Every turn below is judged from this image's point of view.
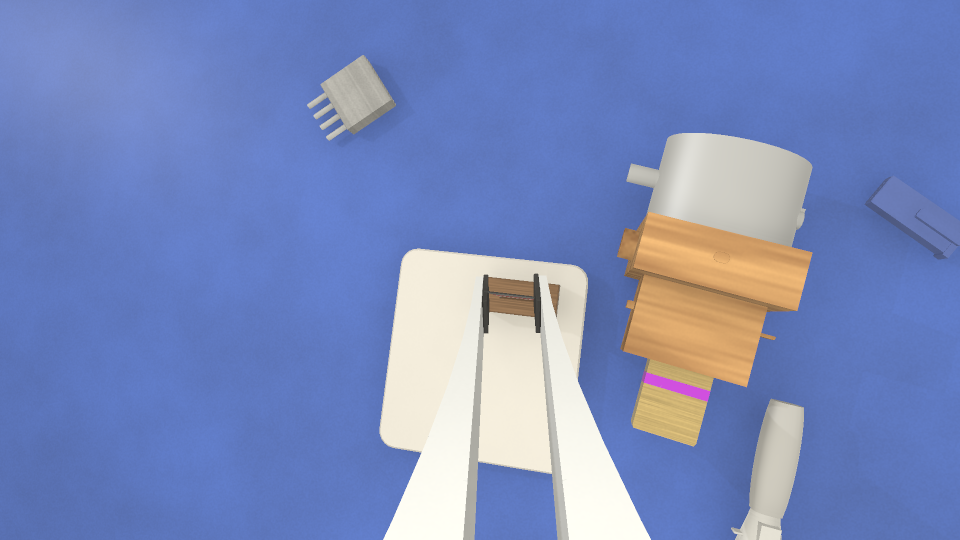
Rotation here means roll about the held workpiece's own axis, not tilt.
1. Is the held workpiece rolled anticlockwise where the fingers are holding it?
No
